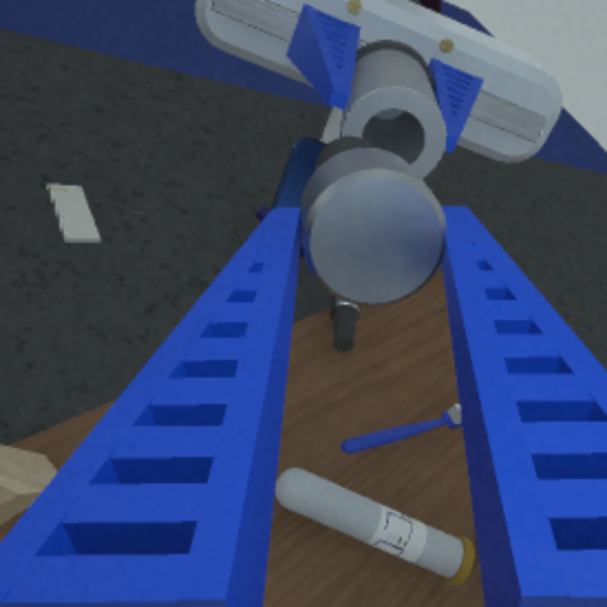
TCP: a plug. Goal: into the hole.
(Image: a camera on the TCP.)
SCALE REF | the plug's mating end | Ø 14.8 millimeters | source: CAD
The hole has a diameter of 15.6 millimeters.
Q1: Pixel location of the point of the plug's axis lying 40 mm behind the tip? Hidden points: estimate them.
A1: [373, 232]

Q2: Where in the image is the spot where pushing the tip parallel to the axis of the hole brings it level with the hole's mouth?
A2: [350, 127]

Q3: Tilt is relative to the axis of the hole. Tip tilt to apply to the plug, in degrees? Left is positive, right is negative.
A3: -6.5°

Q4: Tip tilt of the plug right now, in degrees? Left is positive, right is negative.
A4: +6.5°

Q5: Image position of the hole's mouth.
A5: [393, 139]

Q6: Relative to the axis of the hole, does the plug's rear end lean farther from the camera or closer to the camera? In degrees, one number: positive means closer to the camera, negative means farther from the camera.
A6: 7.0

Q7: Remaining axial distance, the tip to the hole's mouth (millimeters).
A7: 27.6 mm

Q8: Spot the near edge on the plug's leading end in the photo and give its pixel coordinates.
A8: [346, 136]

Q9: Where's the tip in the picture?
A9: [348, 168]

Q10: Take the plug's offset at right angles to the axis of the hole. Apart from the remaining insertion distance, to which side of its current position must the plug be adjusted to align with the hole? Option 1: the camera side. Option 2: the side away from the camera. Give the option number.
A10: 2

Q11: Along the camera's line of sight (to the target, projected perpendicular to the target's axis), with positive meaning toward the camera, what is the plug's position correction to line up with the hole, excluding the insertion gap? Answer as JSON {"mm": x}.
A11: {"mm": -3.7}

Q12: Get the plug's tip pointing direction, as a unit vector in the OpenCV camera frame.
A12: [-0.12, -0.33, 0.94]

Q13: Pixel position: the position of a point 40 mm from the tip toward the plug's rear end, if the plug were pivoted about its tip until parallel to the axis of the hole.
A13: [344, 264]

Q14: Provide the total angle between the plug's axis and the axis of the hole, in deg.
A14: 9.6°
